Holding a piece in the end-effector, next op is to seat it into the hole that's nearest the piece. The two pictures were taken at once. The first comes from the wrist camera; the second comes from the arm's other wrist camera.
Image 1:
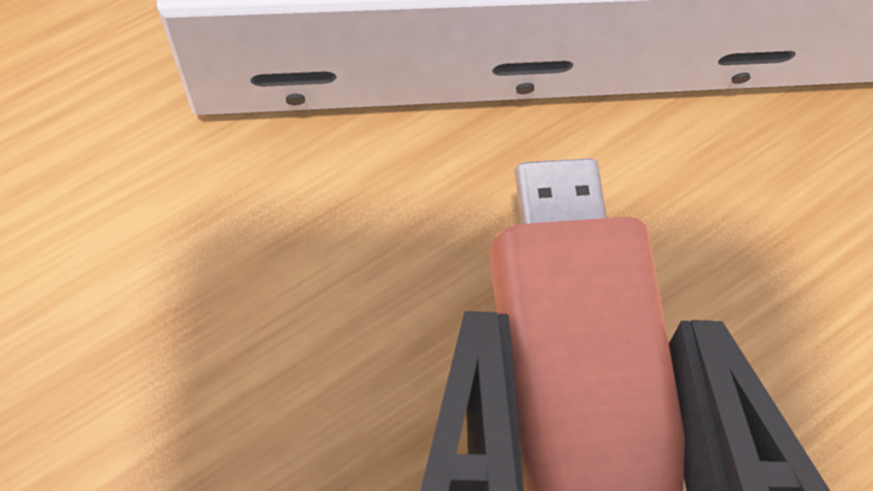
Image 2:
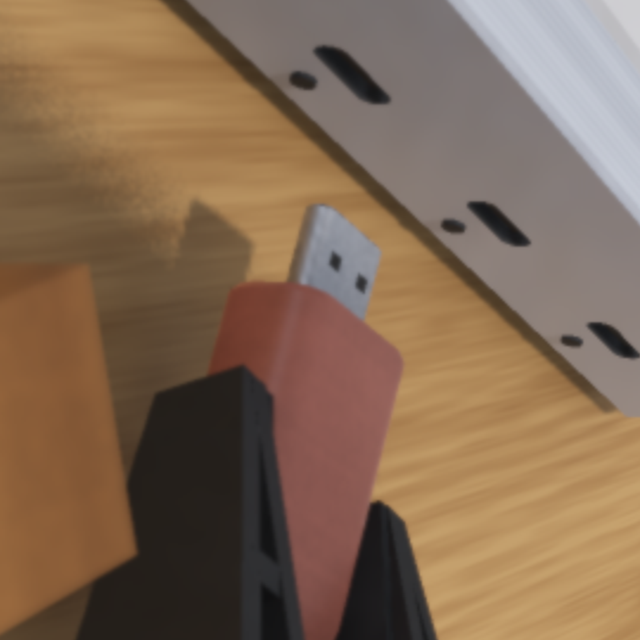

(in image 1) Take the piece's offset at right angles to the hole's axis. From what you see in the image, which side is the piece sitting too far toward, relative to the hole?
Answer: The right
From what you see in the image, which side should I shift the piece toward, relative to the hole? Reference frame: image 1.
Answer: The left
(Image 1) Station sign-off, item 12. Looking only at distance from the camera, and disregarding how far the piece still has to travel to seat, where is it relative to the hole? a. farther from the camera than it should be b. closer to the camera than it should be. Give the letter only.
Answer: b
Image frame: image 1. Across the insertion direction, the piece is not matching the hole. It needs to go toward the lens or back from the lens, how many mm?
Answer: Back from the lens, 2 mm.
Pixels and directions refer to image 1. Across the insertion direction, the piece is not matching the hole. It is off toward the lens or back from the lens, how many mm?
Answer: Toward the lens, 2 mm.
